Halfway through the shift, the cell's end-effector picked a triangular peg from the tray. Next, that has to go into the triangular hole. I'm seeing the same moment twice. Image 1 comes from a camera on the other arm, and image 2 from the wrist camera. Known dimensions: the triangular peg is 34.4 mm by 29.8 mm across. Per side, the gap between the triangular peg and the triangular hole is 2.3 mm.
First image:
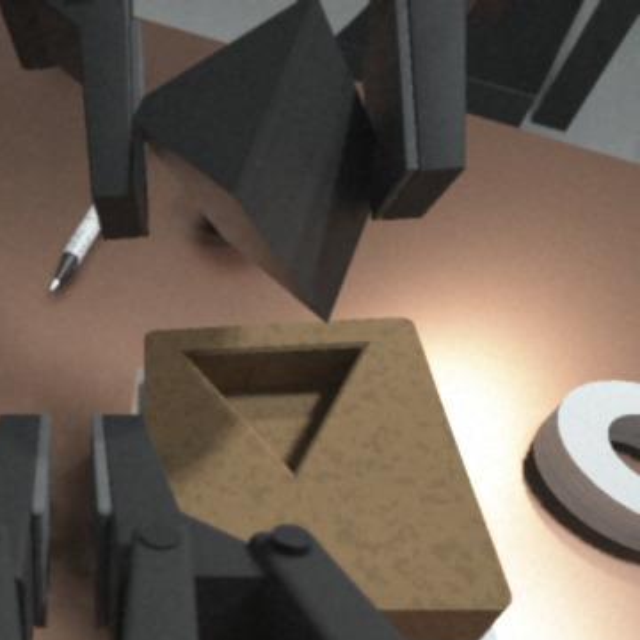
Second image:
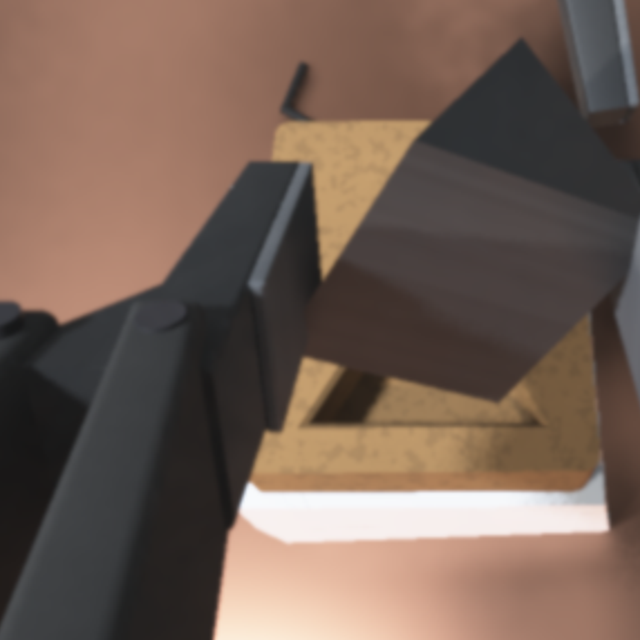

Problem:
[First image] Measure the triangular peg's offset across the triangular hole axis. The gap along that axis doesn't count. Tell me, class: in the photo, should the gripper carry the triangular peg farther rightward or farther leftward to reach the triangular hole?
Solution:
It should carry it farther leftward.
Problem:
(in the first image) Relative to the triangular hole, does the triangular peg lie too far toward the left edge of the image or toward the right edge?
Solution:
It lies too far toward the right edge.
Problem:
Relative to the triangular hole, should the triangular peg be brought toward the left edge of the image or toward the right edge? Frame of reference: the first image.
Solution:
It should be brought toward the left edge.
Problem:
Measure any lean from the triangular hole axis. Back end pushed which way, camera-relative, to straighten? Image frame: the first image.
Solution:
Away from the camera.
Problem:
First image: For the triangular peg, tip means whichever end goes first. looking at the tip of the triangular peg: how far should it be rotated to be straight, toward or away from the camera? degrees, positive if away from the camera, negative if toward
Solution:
-21.9°
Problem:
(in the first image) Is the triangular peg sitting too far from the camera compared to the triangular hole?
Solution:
Yes
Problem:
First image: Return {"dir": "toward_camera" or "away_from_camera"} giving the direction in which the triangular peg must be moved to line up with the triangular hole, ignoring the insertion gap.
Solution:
{"dir": "toward_camera"}
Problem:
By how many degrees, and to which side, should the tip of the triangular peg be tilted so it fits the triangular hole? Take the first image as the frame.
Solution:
24.0° to the left
